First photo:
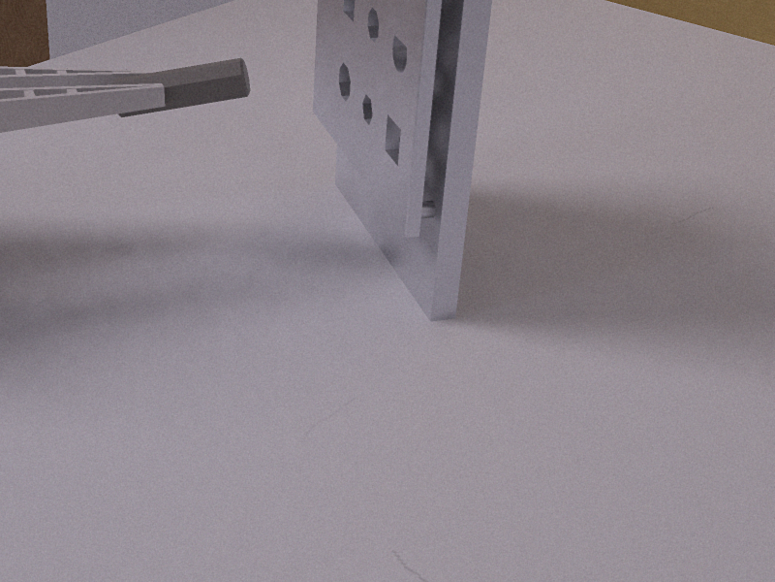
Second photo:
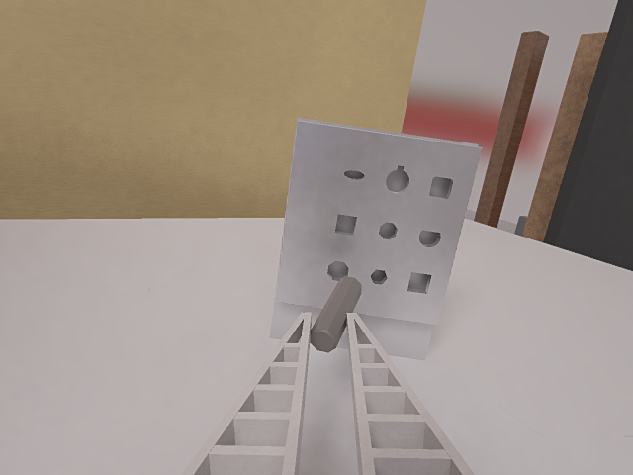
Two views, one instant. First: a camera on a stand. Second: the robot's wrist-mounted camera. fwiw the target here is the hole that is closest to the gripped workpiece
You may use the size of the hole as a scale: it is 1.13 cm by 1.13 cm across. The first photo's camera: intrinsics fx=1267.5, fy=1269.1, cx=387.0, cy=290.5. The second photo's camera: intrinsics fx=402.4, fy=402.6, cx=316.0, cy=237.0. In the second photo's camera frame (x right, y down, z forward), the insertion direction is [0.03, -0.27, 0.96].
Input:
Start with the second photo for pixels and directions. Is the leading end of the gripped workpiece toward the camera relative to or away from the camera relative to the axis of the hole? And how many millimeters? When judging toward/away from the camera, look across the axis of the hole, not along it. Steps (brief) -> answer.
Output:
The second photo: leading end at x=350, y=286, hole at x=338, y=271
The first photo: leading end at x=246, y=76, hole at x=344, y=82
Let g be the gap along the axis, d the offset away from the second photo's camera, and s the offset to the right in the second photo
s ≈ 5.5 mm
In the second photo it looks 7.3 mm out along the axis: 0.35 g + 0.94 d - 0.03 s = 7.3
In the first photo it looks 29.5 mm out along the axis: 0.95 g + 0.04 d - 0.3 s = 29.5
Solving: g = 33.0 mm, d = -4.3 mm
Answer: Toward, 4.3 mm

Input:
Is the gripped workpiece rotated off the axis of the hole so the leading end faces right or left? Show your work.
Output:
Leading end at x=350, y=286
30 mm back along its center line: x=330, y=325
If it were straight, that would be at x=354, y=315
The difference has a component of 24.9 px left
At about 2.5 px/mm, that's 24.9 / 2.5 = 10.0 mm
Its tail end leans asin(10.0 / 30) = 19° that way, so its leading end points right
Answer: Right

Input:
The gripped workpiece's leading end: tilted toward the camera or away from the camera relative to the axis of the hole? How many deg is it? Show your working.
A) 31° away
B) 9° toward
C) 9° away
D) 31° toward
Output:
Leading end at x=350, y=286
30 mm back along its center line: x=330, y=325
If it were straight, that would be at x=354, y=315
The difference has a component of 10.2 px away from the camera
At about 2.28 px/mm, that's 10.2 / 2.28 = 4.5 mm
Its tail end leans asin(4.5 / 30) = 9° that way, so its leading end points toward the camera
Answer: B

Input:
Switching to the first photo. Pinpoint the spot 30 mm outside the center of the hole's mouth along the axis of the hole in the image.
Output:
x=252, y=87

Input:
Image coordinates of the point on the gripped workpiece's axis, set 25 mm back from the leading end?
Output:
x=166, y=90

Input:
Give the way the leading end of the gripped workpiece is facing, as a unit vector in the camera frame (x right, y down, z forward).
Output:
[0.99, -0.16, -0.04]

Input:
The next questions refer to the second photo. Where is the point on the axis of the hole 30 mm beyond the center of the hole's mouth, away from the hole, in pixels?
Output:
x=339, y=293

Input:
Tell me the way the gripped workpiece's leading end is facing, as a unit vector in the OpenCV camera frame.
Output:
[0.34, -0.42, 0.84]

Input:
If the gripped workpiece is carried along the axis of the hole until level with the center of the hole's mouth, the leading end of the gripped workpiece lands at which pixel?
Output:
x=347, y=263

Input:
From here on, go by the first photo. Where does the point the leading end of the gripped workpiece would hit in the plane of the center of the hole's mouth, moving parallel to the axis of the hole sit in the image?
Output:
x=349, y=70
